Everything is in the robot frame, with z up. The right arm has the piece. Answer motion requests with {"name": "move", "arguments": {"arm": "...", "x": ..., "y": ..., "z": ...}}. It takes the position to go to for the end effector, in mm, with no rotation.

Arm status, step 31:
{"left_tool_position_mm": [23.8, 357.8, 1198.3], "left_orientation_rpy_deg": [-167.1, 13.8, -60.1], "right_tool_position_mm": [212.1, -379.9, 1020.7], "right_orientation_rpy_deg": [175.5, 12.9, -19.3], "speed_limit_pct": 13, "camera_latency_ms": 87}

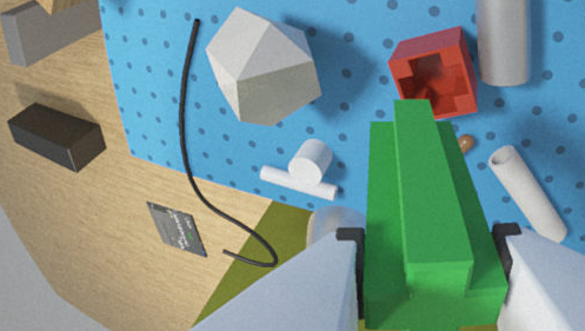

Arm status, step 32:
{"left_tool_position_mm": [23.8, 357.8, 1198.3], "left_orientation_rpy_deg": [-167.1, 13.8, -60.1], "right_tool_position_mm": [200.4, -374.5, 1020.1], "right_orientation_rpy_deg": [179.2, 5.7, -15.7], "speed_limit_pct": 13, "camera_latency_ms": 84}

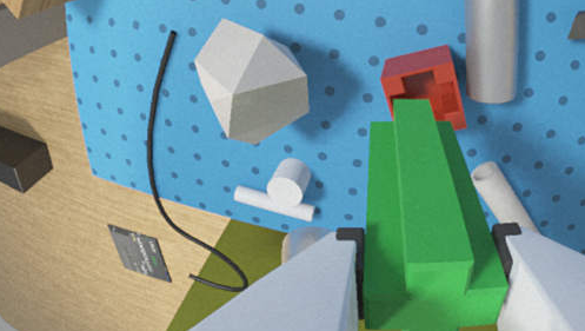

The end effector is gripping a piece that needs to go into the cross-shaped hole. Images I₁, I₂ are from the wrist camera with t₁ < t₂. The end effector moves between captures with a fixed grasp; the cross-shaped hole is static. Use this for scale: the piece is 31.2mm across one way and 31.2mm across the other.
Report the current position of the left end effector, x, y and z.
[23.8, 357.8, 1198.3]
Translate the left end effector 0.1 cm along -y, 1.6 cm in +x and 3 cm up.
{"name": "move", "arguments": {"arm": "left", "x": 39.8, "y": 356.8, "z": 1228.3}}
